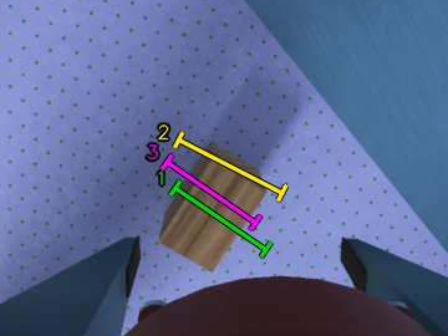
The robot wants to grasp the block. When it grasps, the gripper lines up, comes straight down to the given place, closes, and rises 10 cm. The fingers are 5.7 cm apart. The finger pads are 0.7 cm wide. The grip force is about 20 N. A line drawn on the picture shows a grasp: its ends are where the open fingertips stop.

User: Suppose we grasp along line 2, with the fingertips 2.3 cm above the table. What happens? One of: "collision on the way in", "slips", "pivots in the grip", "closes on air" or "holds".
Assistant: holds
